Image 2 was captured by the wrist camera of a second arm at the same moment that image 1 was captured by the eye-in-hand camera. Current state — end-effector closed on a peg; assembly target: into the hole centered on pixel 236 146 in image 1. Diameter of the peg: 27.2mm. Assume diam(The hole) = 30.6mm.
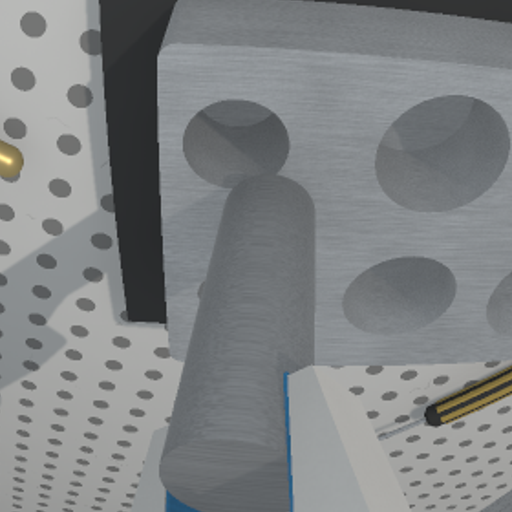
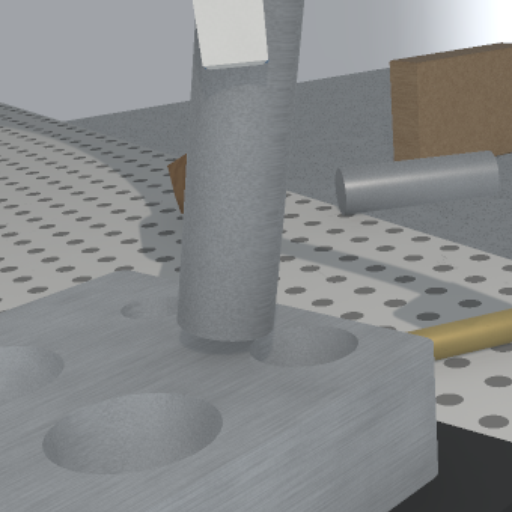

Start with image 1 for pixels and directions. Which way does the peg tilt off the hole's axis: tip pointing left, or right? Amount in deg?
5° right

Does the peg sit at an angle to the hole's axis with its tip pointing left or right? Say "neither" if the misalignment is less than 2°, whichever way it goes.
Right

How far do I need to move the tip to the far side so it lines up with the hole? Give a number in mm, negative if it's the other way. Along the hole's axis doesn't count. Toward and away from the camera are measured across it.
-19.7

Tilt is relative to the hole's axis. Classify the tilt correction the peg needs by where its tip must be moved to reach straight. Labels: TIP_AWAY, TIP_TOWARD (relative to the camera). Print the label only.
TIP_TOWARD

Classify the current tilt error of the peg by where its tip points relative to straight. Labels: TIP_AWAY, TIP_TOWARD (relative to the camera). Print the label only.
TIP_AWAY

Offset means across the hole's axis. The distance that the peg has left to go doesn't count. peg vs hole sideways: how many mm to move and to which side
9.6 mm, left

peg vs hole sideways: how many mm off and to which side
9.6 mm, right
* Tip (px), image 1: (269, 214)
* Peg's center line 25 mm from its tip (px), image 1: (263, 265)
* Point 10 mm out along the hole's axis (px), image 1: (235, 166)
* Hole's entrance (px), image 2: (303, 345)
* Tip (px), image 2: (225, 322)
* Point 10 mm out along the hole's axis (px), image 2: (300, 311)
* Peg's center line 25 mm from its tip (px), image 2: (232, 237)
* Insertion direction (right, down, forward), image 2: [0.07, 0.94, 0.33]
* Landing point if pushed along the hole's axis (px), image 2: (227, 345)
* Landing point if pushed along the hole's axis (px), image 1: (268, 200)
